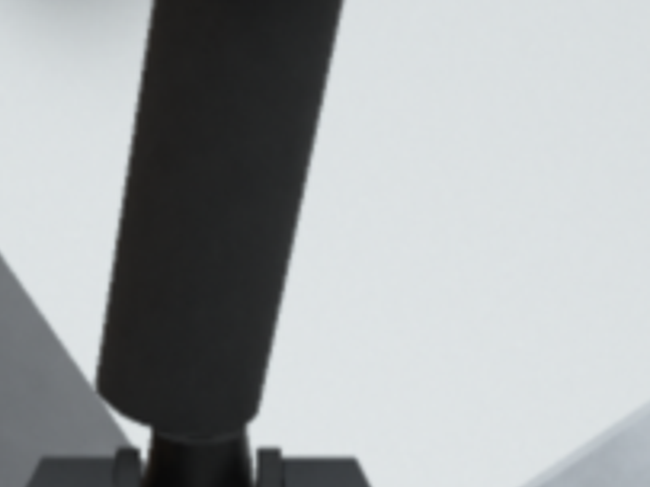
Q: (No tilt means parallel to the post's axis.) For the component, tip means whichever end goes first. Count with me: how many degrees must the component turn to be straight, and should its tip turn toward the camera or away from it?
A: 6 degrees, toward the camera.
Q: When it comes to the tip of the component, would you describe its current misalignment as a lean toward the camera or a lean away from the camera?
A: Away
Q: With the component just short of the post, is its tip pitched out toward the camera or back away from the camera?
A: Back away from the camera
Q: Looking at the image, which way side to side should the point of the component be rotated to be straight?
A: Right
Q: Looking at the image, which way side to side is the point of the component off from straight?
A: Left
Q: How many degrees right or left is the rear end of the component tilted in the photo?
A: 9° right.
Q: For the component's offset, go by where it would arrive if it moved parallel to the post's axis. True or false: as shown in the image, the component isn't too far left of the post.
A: False
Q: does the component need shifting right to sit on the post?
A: yes
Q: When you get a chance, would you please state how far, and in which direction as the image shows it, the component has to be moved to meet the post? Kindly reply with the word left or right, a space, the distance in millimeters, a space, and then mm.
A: right 2 mm
